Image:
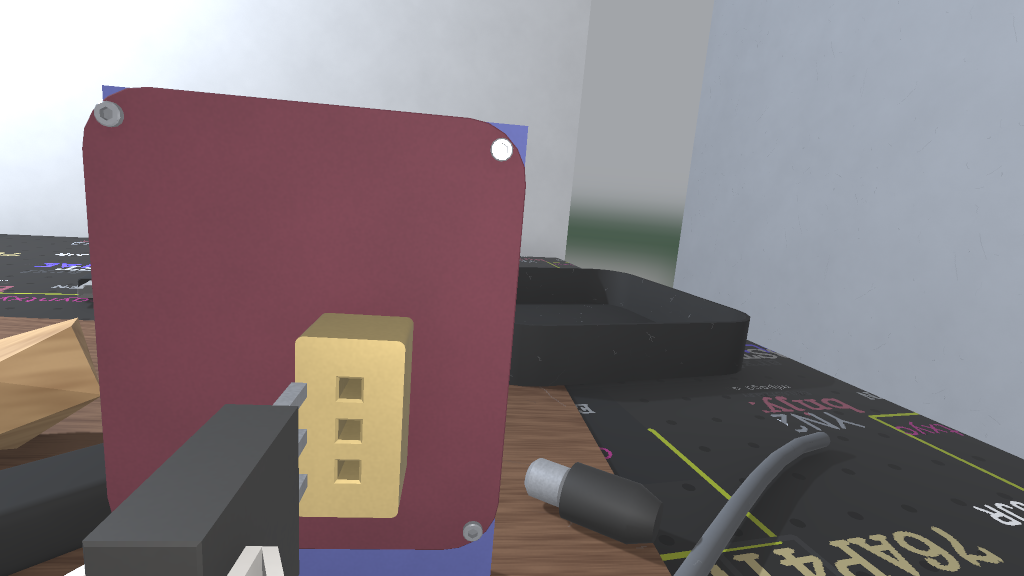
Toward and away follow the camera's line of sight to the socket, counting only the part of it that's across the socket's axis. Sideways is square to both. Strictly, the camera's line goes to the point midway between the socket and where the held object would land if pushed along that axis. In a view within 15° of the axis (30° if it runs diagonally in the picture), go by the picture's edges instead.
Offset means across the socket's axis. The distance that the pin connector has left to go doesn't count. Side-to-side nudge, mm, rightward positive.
7.0 mm

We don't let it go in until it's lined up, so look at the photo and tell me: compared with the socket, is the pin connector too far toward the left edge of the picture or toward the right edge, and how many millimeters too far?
Toward the left edge, 7.0 mm
